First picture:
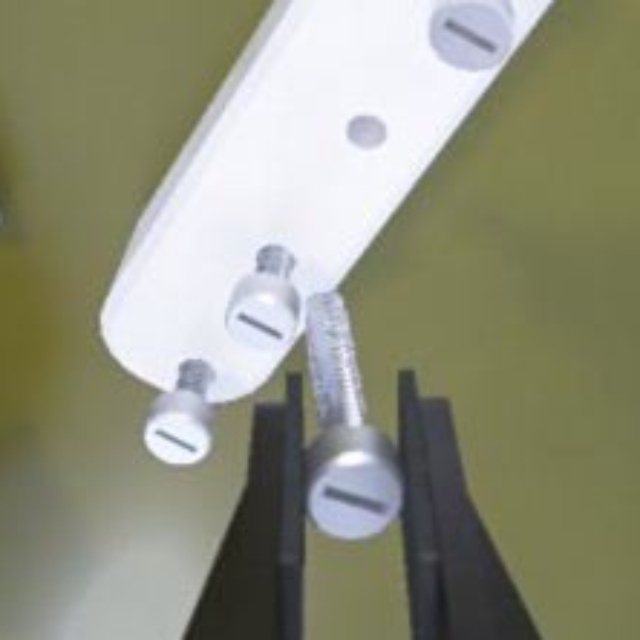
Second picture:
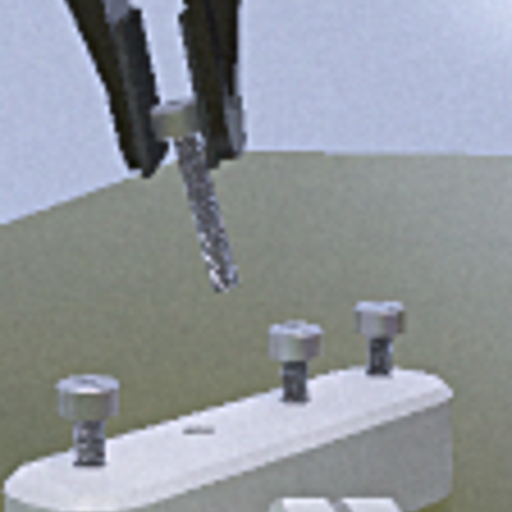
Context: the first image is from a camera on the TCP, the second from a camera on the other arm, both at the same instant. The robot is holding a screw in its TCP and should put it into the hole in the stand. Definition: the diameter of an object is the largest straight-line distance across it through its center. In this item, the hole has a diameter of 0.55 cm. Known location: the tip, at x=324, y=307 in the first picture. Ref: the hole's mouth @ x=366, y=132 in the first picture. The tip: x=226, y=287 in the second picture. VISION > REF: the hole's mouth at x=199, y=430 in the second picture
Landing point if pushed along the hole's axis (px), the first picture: x=344, y=193
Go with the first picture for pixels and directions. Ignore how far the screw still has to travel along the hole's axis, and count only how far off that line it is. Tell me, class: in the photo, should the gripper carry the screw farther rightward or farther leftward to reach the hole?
It should carry it farther rightward.
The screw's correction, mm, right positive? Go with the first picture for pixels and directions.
2 mm
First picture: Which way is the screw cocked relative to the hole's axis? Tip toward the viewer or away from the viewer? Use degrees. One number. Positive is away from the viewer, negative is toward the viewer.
10
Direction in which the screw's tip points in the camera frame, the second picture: [0.29, 0.92, 0.26]
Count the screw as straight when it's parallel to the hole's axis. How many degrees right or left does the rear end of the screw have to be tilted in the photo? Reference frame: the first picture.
11° left.
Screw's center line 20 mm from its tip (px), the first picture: x=341, y=416
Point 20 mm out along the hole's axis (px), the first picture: x=351, y=228
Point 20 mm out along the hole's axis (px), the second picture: x=197, y=312
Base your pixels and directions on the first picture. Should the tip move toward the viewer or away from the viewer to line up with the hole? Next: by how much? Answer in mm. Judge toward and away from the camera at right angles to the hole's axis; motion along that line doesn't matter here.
10 mm toward
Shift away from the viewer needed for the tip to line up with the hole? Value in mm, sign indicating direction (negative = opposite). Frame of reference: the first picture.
-10
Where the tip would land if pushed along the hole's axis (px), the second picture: x=228, y=416
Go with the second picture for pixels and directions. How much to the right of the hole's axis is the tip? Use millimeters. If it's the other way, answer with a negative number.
5
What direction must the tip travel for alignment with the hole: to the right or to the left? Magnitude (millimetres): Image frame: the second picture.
5 mm left
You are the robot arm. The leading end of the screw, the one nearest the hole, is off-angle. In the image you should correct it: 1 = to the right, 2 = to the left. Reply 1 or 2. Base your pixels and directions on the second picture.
2
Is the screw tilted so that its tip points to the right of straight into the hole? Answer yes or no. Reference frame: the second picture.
yes
